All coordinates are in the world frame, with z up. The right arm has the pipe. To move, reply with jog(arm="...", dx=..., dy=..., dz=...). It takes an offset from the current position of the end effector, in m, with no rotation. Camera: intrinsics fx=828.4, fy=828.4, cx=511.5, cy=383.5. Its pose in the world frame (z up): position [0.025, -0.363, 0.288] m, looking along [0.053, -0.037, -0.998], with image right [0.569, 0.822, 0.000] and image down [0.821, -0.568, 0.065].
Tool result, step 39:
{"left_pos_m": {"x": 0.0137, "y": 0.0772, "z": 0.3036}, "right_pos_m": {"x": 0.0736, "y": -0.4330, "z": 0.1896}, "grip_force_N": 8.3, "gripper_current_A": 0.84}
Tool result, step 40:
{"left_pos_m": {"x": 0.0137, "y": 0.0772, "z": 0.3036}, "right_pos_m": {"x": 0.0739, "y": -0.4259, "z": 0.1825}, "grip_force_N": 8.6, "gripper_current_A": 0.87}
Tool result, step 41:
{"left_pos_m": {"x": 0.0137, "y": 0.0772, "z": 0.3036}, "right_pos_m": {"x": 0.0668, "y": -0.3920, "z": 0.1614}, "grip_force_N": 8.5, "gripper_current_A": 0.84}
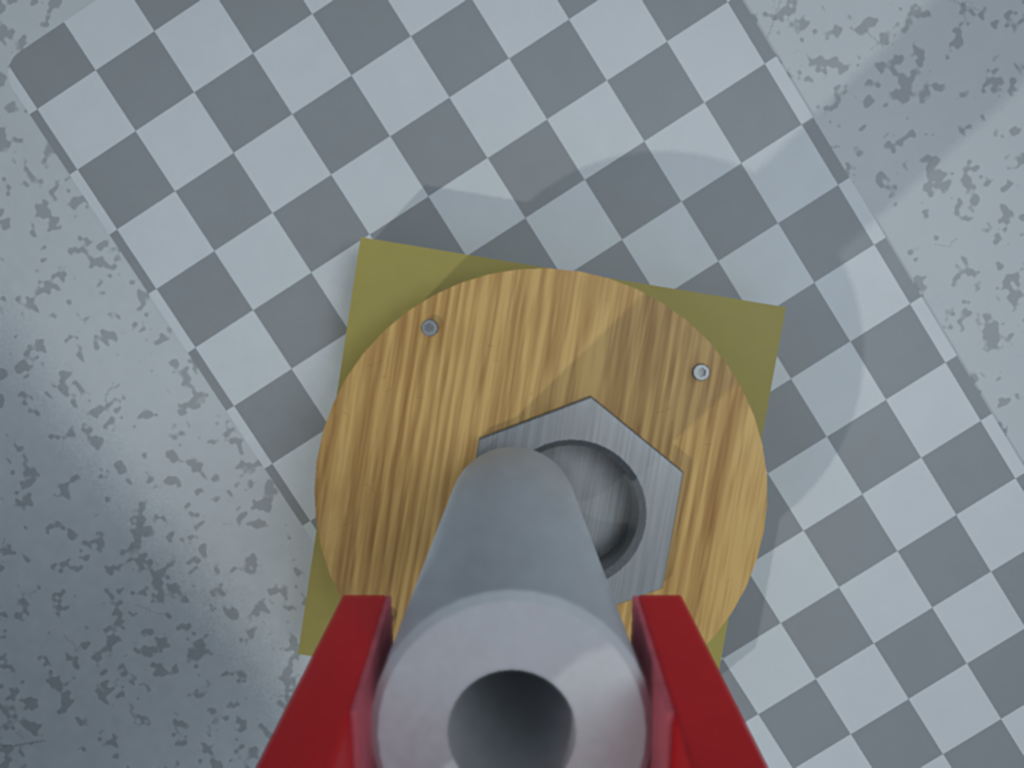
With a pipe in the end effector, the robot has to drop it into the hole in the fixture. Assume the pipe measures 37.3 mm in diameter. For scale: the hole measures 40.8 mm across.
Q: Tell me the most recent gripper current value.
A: 0.84 A
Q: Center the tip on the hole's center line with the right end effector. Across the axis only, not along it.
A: jog(arm="right", dx=0.0115, dy=0.0134, dz=0.0000)
